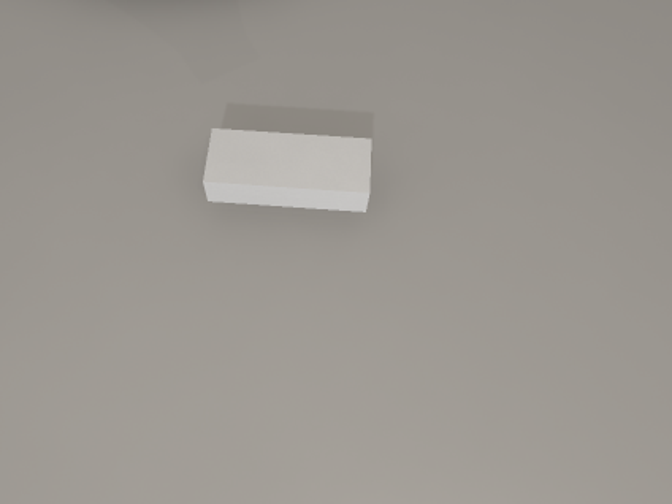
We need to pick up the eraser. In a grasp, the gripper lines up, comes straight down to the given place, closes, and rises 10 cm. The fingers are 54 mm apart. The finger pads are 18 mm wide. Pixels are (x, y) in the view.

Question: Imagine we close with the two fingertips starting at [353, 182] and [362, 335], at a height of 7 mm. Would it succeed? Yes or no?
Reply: No
